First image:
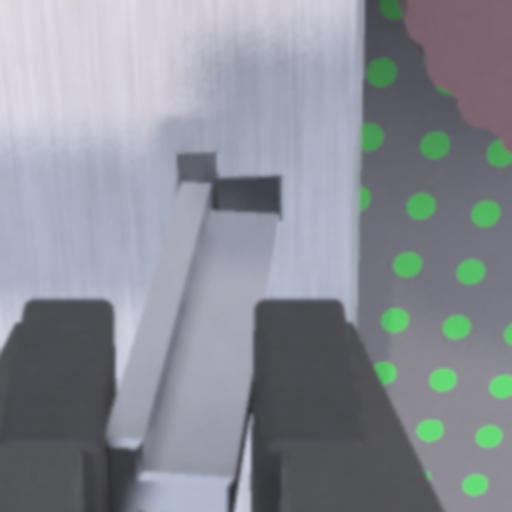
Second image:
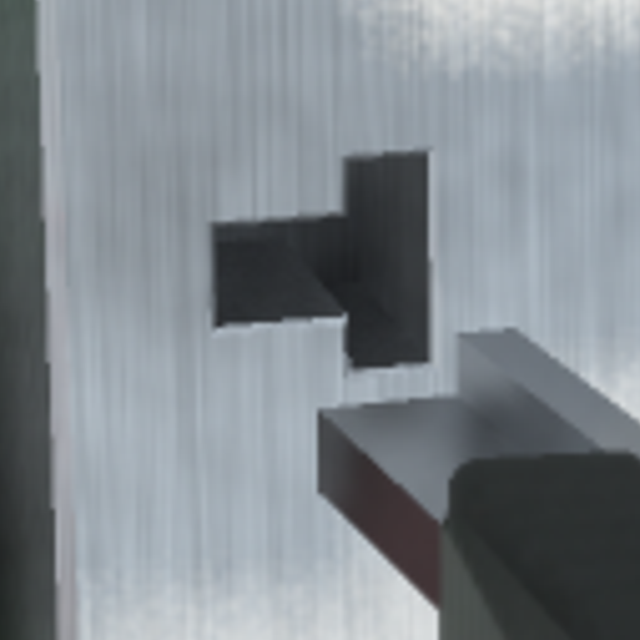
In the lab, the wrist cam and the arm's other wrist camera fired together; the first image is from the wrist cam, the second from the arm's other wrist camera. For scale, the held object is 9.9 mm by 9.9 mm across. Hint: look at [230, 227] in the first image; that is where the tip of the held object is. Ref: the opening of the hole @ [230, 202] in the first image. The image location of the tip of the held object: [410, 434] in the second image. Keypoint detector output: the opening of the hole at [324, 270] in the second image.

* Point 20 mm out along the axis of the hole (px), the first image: [233, 289]
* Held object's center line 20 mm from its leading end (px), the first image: [208, 326]
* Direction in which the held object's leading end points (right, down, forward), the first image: [0.12, -0.56, 0.82]
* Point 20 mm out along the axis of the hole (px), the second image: [461, 433]
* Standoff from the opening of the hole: 12.8 mm
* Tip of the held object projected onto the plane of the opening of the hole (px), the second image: [328, 331]
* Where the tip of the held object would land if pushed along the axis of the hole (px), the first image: [228, 174]
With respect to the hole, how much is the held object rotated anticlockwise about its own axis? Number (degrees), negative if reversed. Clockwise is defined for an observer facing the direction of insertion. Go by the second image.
-2
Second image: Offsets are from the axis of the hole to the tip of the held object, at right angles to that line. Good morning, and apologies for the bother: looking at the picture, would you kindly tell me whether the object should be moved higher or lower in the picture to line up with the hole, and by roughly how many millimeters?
Higher, by 3.3 mm
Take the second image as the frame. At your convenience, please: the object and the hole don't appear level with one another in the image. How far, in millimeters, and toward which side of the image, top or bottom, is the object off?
Toward the bottom, 3.3 mm
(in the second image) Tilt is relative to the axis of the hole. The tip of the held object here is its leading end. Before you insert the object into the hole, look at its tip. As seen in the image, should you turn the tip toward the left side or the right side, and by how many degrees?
The right side, 7 degrees
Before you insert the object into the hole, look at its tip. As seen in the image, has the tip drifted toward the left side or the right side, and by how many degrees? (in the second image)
The left side, 7 degrees
